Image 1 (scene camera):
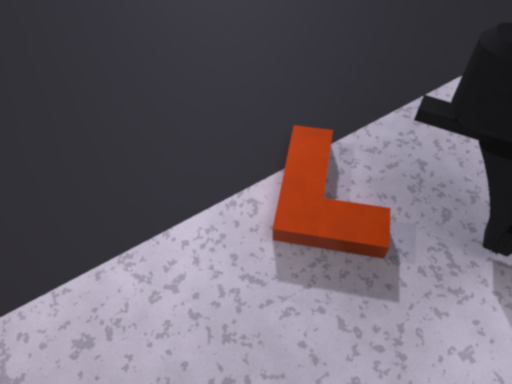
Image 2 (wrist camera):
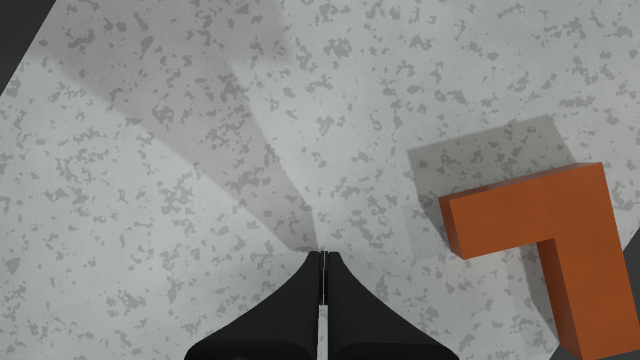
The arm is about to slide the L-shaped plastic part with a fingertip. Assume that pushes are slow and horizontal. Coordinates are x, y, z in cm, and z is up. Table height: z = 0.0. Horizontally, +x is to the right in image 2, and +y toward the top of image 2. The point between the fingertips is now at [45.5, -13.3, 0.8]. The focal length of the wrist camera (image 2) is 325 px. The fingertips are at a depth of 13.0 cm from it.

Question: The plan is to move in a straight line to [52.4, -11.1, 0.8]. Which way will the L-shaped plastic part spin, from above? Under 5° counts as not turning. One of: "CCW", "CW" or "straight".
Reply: CW

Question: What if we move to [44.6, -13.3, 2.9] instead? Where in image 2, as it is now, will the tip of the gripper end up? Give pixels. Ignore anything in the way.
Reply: [298, 285]

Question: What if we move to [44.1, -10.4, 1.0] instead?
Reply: [287, 195]

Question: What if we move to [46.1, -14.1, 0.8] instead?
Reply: [340, 286]

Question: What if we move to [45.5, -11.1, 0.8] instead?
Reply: [324, 211]
